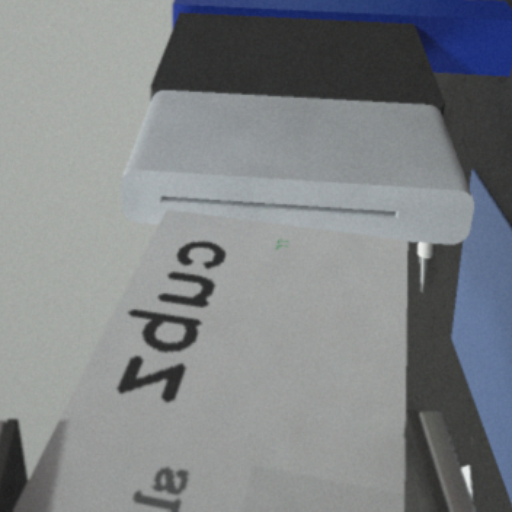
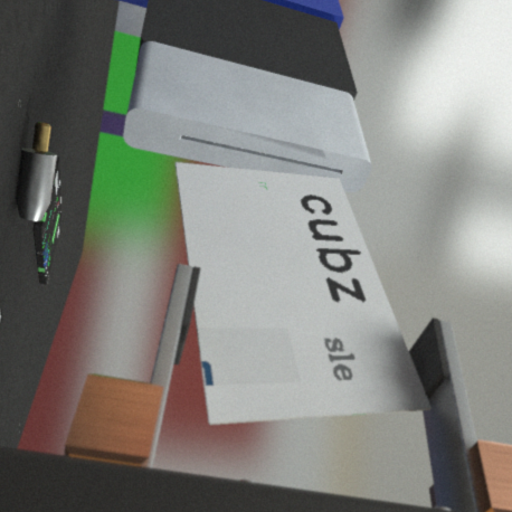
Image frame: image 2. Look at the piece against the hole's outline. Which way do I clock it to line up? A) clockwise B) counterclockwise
A
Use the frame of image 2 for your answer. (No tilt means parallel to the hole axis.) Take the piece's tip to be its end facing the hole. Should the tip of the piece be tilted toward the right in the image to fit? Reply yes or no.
yes
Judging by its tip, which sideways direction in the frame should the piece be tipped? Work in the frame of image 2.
Right
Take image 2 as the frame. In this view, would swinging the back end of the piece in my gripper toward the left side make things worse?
No
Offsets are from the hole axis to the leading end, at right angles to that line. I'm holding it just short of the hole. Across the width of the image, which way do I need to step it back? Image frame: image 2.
To the right.
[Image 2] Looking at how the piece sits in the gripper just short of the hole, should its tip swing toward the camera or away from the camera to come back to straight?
Its tip should swing 2° away from the camera.
